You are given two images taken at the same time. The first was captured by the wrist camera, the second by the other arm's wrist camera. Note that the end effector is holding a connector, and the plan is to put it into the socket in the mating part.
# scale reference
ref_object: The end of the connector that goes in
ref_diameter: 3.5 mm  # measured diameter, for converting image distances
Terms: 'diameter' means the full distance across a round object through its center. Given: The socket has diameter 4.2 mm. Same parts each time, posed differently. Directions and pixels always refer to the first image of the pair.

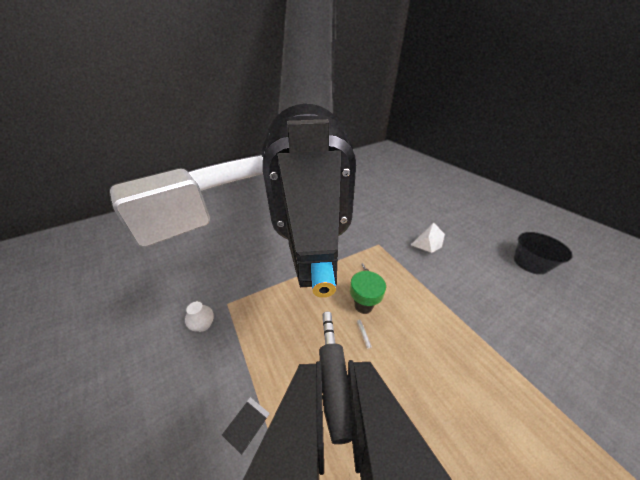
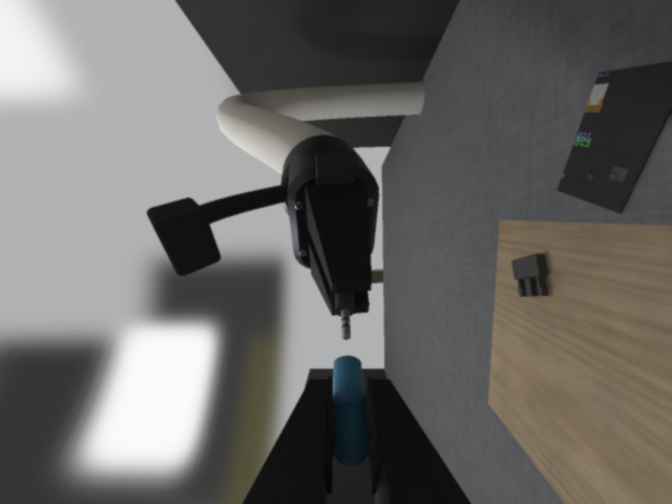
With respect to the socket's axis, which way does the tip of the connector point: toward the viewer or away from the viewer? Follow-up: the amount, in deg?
0°
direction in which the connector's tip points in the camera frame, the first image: [-0.08, -0.63, 0.77]

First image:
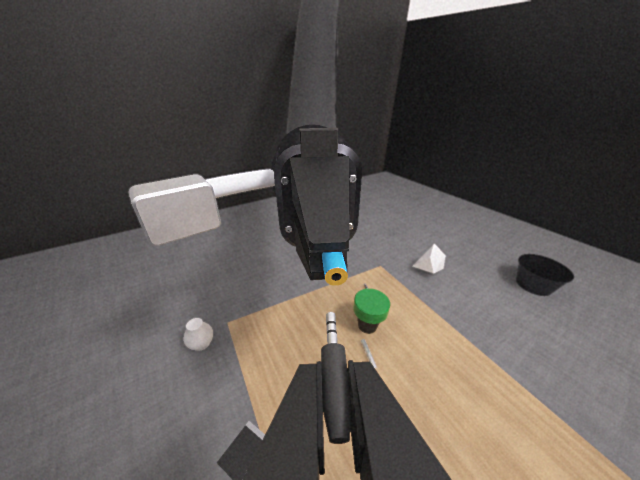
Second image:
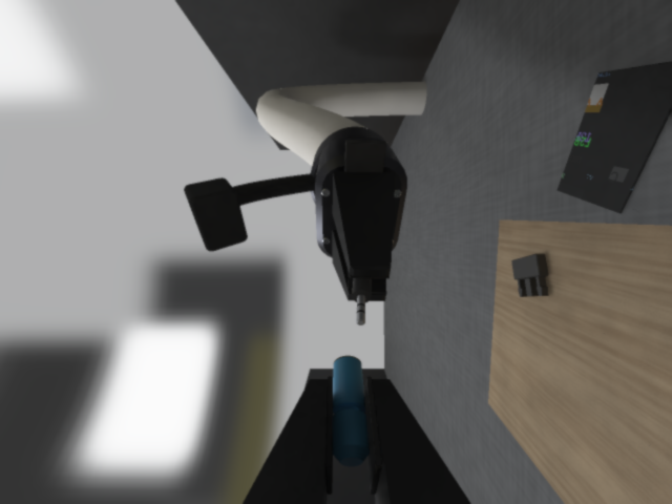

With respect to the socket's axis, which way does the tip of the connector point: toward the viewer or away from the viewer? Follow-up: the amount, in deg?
5° toward
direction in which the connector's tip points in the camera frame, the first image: [-0.03, -0.61, 0.79]
